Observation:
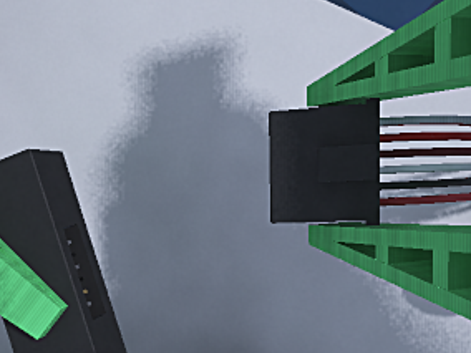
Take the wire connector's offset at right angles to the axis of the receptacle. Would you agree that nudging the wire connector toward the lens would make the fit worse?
Yes

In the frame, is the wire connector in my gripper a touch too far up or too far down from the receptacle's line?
up

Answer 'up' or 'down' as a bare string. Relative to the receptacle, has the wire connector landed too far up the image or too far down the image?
up

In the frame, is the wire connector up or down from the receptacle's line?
It's up from the line in the frame.

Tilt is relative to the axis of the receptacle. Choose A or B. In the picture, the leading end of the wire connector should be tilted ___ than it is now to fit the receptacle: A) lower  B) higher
A
